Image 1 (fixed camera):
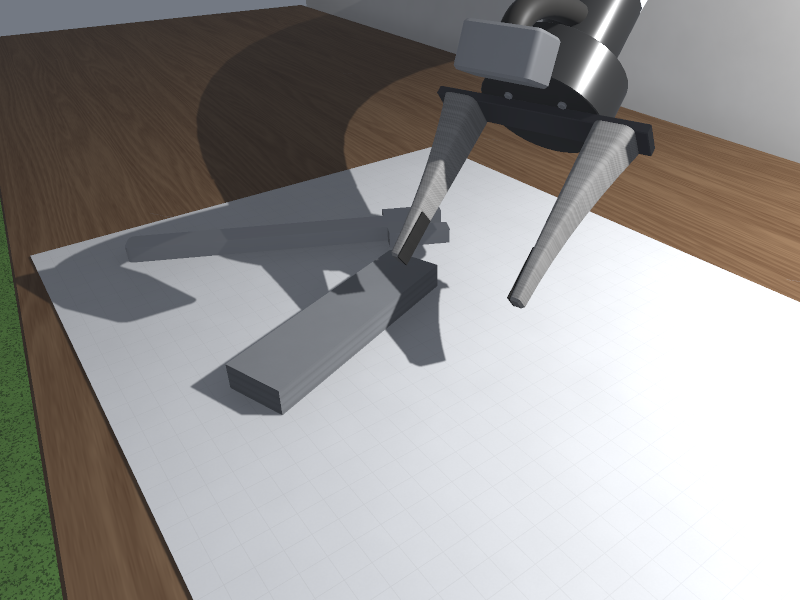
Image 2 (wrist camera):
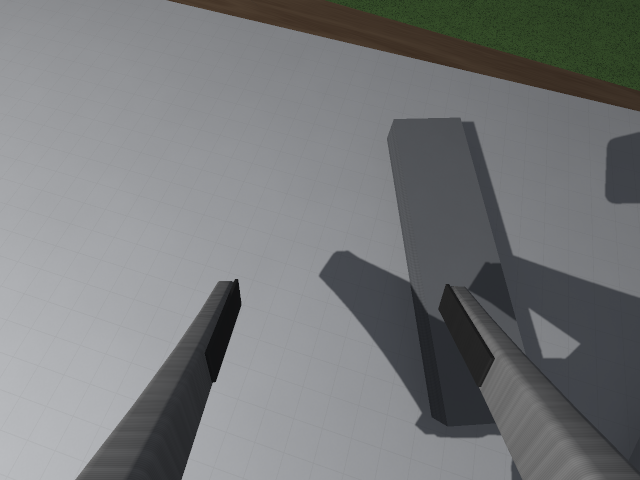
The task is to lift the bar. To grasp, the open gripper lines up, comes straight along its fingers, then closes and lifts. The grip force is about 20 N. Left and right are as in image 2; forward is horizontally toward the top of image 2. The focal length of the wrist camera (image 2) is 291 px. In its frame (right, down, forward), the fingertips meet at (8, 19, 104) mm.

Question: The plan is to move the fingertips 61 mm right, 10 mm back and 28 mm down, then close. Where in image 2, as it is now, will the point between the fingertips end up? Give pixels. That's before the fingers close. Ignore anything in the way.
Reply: (475, 328)

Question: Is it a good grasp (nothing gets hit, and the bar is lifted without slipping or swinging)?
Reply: Yes

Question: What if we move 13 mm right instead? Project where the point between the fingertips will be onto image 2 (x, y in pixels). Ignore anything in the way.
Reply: (376, 294)

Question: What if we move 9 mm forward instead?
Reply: (340, 270)
